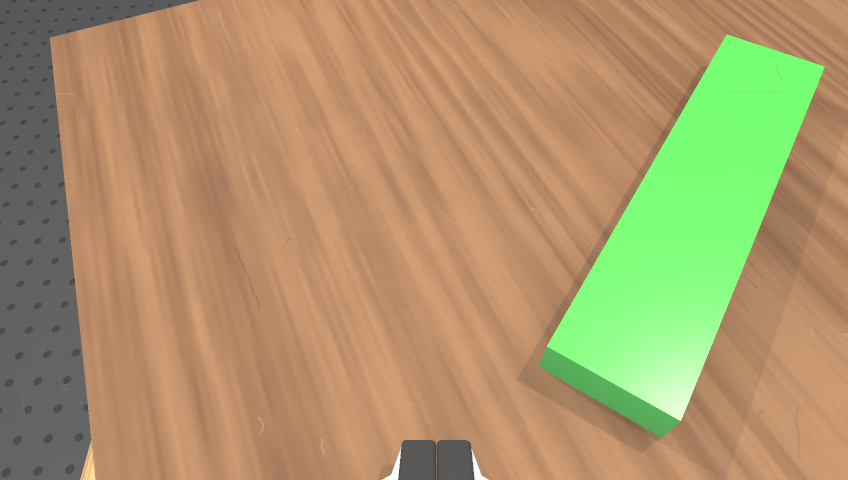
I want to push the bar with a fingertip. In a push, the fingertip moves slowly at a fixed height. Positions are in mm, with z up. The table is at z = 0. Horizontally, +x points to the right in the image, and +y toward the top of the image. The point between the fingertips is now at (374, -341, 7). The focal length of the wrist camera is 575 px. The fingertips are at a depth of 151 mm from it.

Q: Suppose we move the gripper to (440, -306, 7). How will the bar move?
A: It slides, and turns counterclockwise by about 10° (seen from above).
